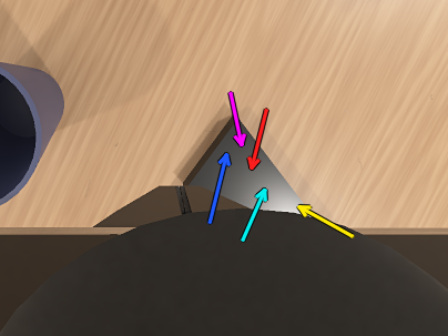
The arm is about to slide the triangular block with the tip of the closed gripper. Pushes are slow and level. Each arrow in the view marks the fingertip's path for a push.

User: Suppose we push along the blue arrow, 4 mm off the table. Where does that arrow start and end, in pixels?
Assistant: From (209, 222) to (226, 154)

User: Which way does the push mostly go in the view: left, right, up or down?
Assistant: up

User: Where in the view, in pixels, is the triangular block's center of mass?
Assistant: (249, 179)

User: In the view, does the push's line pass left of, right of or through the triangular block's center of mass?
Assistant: Left of it

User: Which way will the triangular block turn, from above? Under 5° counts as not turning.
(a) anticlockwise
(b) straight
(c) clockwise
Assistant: c
